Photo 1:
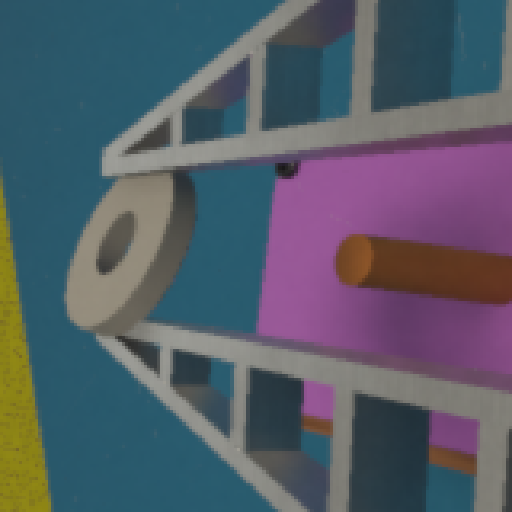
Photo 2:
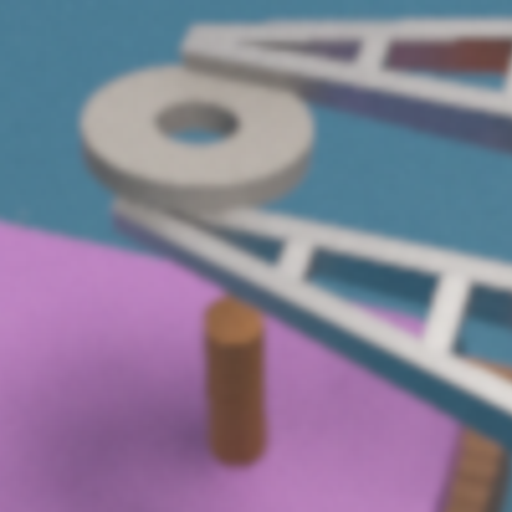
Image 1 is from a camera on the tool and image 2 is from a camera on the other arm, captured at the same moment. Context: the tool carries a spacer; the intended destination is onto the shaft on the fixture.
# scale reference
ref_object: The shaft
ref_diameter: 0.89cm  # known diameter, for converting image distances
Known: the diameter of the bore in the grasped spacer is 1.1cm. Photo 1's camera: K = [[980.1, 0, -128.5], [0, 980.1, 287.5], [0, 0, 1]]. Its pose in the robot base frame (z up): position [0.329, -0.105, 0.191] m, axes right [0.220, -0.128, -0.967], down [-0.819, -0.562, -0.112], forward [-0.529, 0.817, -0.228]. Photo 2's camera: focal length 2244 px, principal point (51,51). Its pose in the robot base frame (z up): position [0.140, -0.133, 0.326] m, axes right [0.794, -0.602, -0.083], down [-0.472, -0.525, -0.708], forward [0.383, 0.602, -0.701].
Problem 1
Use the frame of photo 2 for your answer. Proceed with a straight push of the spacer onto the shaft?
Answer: No. Swing the spacer's rear end 4° left and 15° toward the camera, pivoting on its leading end. Shift the spacer 3.8 mm right and 2.5 mm away from the camera. Then slide it straight on.
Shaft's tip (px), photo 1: (353,259)
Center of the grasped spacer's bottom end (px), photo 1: (140,254)
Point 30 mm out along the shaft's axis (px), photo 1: (192,237)
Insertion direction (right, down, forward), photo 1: [0.97, 0.11, 0.23]
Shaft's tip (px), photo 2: (233,318)
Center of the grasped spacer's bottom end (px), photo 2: (196,153)
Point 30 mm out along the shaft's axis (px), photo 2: (227,175)
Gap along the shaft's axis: 37.3 mm
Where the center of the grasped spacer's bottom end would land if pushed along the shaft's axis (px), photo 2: (206,333)
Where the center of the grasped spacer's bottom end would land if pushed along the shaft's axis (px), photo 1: (338,280)
